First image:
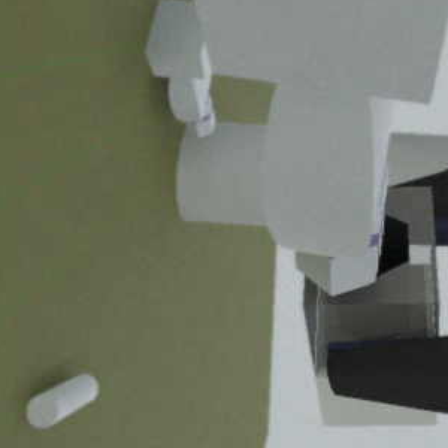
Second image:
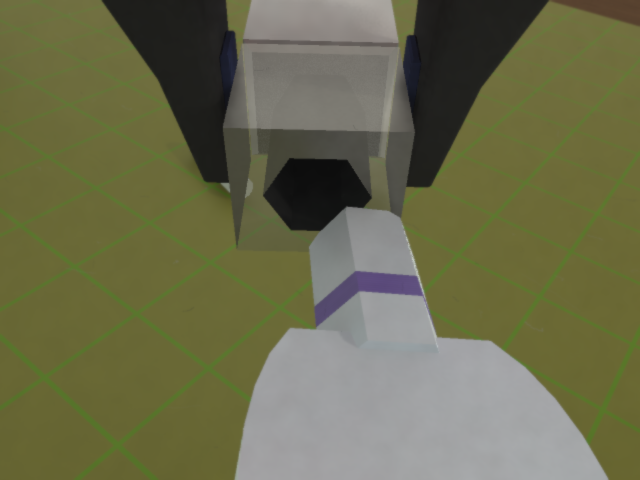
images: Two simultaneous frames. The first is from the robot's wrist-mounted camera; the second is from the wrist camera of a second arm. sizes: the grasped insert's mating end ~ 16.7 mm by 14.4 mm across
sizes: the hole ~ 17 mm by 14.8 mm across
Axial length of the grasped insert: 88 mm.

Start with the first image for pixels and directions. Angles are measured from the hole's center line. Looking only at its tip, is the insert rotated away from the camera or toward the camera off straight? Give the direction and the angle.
Away from the camera, 5°
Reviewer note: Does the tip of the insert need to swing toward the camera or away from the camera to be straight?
The tip needs to swing 5° toward the camera.
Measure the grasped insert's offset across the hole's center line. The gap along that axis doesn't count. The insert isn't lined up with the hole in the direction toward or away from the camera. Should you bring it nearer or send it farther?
Farther
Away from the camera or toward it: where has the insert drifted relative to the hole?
Toward it
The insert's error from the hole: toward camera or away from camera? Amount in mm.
Toward camera, 6.3 mm.
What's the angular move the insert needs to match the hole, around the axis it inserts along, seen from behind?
9 degrees counterclockwise
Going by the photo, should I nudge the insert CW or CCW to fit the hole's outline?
Nudge it 9° CCW.
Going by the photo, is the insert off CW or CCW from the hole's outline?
It's off 9° CW.
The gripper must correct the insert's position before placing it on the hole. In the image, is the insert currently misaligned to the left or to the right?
To the left
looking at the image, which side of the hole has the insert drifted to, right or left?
left
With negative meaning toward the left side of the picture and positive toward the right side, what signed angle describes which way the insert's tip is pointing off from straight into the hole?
-4°
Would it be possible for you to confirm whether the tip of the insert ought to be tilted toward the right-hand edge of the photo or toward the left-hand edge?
It ought to be tilted toward the right-hand edge.
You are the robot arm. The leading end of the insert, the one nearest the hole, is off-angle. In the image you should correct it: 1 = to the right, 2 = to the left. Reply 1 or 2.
1
